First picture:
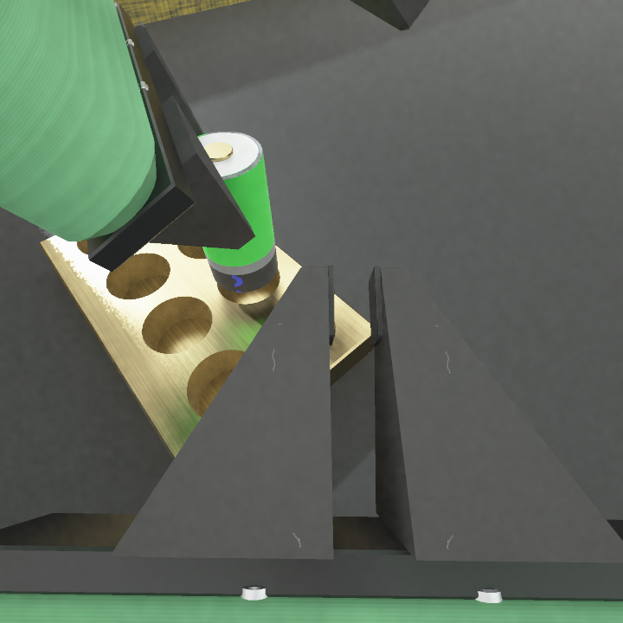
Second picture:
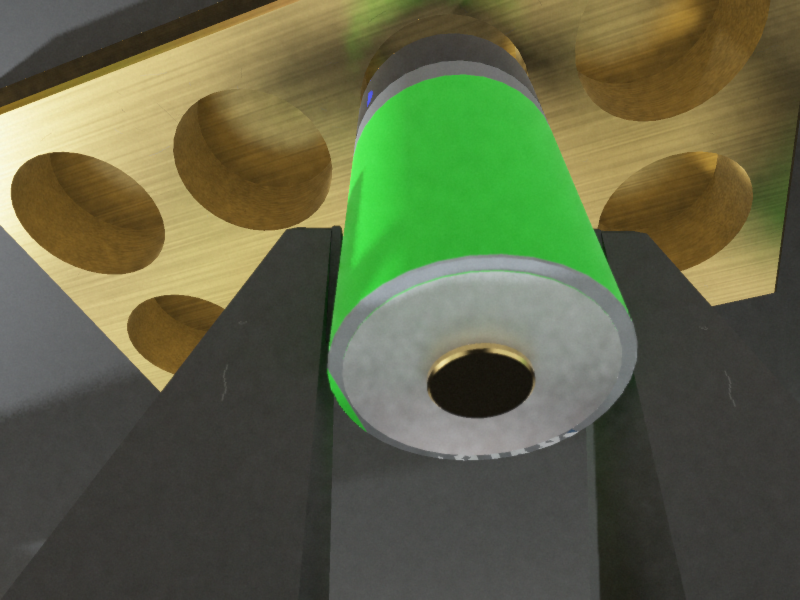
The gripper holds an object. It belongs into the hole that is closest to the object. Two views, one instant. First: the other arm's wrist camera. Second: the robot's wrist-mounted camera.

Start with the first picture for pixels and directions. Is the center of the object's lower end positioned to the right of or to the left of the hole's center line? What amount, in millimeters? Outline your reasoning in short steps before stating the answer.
Tip at (245, 267), hole at (248, 278)
Gap along the axis ≈ 8.7 mm
Pushed straight in, it lands at (248, 278)
Its miss has a component of 0.4 px to the left
Scale that way ≈ 1.92 px/mm
Offset = 0.4 / 1.92 = 0.2 mm
Answer: 0.2 mm left
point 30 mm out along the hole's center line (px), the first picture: (238, 235)
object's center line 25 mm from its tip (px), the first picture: (236, 229)
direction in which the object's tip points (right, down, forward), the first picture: [0.01, 0.58, 0.81]
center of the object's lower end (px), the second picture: (447, 125)
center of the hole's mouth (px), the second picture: (444, 105)
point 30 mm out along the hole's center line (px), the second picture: (454, 184)
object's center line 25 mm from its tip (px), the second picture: (456, 198)
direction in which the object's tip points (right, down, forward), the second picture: [0.01, -0.67, 0.74]
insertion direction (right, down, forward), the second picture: [0.01, -0.67, 0.74]
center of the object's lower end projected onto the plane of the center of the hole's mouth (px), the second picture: (444, 106)
